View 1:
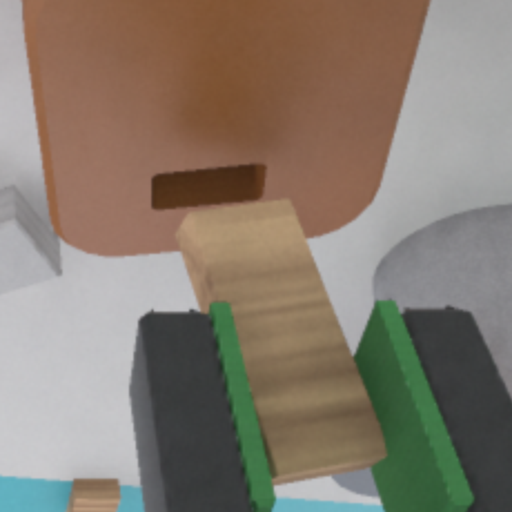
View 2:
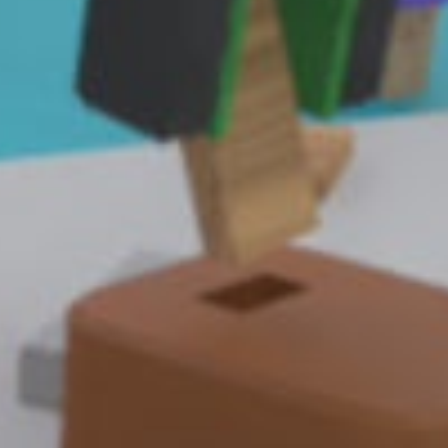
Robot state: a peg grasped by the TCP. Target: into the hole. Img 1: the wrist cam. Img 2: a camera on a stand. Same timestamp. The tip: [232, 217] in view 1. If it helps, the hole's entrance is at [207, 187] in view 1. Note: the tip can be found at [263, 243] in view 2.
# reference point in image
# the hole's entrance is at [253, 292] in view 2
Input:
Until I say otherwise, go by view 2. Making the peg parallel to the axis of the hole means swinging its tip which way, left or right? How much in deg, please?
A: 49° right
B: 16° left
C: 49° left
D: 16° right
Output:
B

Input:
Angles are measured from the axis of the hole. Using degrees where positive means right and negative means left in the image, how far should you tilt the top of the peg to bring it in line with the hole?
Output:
16°

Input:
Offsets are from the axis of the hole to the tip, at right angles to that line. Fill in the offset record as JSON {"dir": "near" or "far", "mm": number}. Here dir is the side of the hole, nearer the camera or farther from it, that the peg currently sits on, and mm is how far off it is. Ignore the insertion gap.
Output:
{"dir": "near", "mm": 3}

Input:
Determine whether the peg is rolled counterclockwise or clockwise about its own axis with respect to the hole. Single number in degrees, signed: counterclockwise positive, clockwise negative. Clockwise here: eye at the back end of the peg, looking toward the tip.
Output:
-13

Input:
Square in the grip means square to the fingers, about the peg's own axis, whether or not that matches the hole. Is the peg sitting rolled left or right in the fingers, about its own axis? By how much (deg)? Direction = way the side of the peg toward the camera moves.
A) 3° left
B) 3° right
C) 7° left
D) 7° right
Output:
C

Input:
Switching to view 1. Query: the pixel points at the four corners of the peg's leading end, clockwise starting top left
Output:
[188, 212], [291, 198], [272, 222], [174, 236]

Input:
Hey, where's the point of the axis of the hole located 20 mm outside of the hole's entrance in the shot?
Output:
[235, 319]

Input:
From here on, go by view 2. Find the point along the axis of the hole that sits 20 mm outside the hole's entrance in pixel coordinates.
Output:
[266, 124]

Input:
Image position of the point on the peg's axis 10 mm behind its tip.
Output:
[245, 159]

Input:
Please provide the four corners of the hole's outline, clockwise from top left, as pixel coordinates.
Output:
[190, 298], [264, 272], [315, 287], [241, 314]

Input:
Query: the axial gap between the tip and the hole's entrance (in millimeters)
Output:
7

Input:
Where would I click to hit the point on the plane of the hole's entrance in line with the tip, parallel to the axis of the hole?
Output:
[258, 300]

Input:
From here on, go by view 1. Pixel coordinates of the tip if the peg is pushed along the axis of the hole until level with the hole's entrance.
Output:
[222, 175]

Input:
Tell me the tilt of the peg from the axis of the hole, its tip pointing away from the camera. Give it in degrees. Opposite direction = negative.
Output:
-15

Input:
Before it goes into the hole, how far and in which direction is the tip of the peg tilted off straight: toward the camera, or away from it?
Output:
15° toward the camera
